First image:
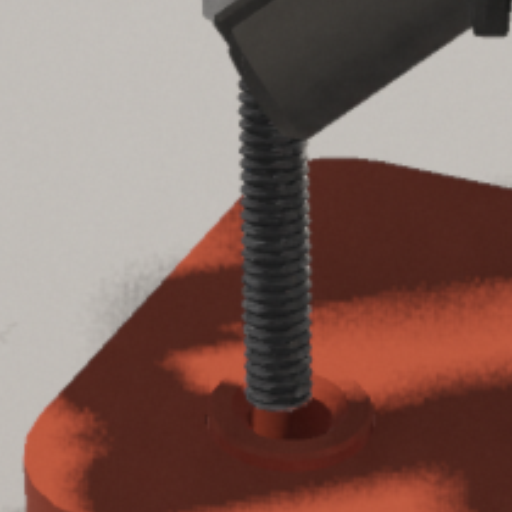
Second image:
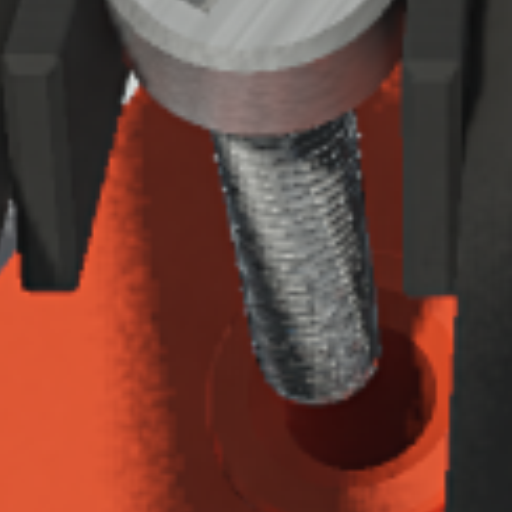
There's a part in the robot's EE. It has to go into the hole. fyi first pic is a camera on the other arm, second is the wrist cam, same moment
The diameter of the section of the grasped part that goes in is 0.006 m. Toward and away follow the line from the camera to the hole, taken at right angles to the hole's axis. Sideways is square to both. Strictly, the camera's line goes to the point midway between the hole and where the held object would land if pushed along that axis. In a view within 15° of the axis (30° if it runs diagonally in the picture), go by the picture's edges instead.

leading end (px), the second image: (318, 350)
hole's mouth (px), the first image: (290, 404)
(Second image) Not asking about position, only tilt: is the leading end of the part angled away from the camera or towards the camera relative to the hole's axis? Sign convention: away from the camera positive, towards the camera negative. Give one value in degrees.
4
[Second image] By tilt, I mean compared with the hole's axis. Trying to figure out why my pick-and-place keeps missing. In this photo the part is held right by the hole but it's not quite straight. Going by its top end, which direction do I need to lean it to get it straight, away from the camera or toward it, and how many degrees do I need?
Away from the camera, 4°
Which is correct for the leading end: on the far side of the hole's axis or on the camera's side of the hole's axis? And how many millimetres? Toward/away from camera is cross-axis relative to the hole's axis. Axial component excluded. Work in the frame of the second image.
far side, 2 mm
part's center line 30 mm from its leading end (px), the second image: (273, 59)
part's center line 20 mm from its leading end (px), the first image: (274, 180)
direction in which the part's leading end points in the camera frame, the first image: [0.03, 0.98, 0.21]
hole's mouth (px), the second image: (354, 385)
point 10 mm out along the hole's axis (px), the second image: (312, 304)
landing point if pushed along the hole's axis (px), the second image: (325, 363)
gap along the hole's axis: 2 mm
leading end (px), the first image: (279, 397)
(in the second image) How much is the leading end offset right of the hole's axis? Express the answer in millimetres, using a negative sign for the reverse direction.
-1
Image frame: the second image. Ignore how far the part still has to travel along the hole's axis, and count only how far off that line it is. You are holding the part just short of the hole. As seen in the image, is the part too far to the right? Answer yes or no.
No
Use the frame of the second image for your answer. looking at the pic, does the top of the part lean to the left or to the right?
right
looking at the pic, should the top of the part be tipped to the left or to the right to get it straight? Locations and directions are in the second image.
left
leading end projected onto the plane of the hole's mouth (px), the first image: (279, 415)
